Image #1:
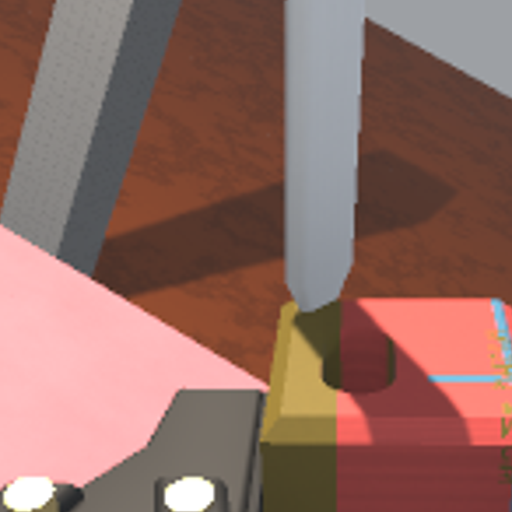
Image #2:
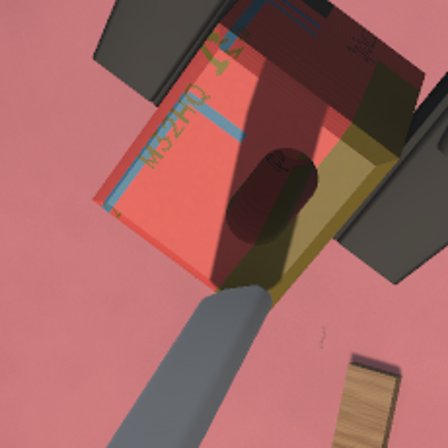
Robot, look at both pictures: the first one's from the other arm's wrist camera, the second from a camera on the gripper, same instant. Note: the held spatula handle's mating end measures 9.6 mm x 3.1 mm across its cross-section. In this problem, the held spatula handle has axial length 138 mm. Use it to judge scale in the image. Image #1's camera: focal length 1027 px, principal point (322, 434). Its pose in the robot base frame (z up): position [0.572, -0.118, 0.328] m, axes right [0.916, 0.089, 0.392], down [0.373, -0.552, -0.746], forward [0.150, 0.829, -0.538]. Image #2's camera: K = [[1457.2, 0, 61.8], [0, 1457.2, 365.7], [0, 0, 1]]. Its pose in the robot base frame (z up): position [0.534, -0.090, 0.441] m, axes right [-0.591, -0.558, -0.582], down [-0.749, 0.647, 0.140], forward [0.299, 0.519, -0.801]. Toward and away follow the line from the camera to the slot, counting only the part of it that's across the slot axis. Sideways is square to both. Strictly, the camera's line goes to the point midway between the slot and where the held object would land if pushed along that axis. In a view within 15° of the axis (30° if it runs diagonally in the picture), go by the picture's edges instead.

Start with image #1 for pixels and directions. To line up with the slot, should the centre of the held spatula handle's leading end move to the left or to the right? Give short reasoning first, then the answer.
Leading end at (318, 302), slot at (358, 359)
Gap along the axis ≈ 0.2 mm
Pushed straight in, it lands at (318, 303)
Its miss has a component of 40.1 px to the left
Scale that way ≈ 9.05 px/mm
Offset = 40.1 / 9.05 = 4.4 mm
So: Right
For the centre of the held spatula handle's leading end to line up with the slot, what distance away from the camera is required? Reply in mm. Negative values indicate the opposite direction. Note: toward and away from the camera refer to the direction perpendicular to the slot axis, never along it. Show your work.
Image #1: leading end at (318, 302), slot at (358, 359)
Image #2: leading end at (241, 294), slot at (271, 197)
Let g be the gap along the axis, d the offset away from image #1's camera, and s the offset to the right in image #1
s ≈ -4.4 mm
In image #1 it looks 6.6 mm out along the axis: 0.87 g + 0.49 d + 0.01 s = 6.6
In image #2 it looks 12.7 mm out along the axis: 0.37 g + 0.92 d - 0.15 s = 12.7
Solving: g = 0.3 mm, d = 12.9 mm
So: -12.9
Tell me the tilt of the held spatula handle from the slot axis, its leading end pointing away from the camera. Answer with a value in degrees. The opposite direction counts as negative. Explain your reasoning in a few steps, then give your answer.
If it were straight, the held spatula handle would be seen about 64° from end-on
It's seen about 61° from end-on
Its tail end leans 64 - 61 = 3° nearer to the camera, so its leading end points further from the camera
So: 3
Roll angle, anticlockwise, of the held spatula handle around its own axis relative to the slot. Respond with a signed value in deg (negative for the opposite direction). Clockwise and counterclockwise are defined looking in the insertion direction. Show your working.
Across its leading end, its midline runs from (312, 299) to (324, 304)
Matched to the slot, that would run from (310, 301) to (326, 302)
So it's rolled about 42° clockwise
So: -42
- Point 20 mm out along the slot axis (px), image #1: (360, 173)
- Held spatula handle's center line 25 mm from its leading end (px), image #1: (324, 84)
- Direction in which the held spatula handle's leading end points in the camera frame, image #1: [-0.03, 0.80, 0.60]
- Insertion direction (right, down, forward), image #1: [0.01, 0.83, 0.55]
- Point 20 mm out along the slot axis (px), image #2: (241, 256)
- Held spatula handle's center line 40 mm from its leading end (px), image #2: (169, 418)
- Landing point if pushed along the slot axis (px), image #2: (241, 293)
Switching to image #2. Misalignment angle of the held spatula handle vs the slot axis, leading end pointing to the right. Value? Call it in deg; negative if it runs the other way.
2
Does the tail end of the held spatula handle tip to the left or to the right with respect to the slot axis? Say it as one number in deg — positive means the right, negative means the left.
-2
